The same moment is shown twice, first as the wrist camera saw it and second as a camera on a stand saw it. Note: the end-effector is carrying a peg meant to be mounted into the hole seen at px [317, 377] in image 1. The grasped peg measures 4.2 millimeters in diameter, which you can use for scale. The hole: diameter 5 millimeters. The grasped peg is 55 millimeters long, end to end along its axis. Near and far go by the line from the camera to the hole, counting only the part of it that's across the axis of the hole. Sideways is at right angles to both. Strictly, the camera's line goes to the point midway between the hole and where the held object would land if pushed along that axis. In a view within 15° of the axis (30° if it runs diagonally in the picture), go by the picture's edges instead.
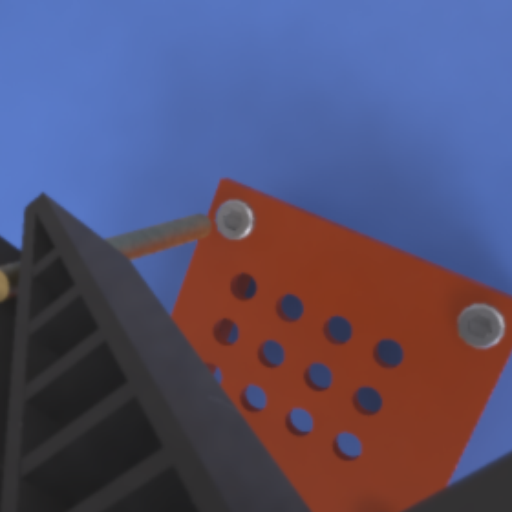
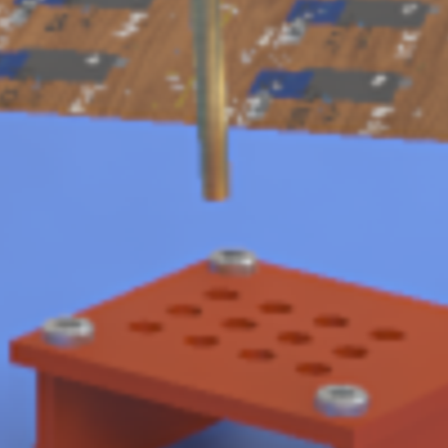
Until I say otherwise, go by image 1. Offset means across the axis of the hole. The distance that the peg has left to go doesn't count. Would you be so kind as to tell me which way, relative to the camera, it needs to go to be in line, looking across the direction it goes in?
Toward the camera

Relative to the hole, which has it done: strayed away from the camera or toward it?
away

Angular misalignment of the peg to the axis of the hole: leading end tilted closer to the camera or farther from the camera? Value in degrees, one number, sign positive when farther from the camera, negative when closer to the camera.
-5

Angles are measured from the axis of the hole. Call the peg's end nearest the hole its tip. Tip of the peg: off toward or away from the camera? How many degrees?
Toward, 5°

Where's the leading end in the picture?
(200, 225)

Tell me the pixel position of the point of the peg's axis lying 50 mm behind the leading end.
(19, 278)

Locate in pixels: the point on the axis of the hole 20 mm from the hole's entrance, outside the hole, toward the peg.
(279, 403)

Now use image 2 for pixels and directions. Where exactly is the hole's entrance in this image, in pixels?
(294, 338)

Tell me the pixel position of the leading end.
(216, 196)

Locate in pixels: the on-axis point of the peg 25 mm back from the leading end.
(206, 24)

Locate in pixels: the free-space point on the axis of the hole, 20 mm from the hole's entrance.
(300, 195)

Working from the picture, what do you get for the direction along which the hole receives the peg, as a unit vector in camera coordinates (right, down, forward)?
[-0.04, 0.96, 0.27]

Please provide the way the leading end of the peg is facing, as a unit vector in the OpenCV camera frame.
[0.05, 0.95, 0.31]

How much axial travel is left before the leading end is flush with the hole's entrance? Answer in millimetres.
10.4 mm

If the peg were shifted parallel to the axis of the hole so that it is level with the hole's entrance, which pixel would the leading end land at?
(214, 267)

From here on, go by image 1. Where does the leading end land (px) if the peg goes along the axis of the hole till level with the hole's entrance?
(223, 221)

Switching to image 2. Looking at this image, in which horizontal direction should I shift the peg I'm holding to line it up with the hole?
To the right.
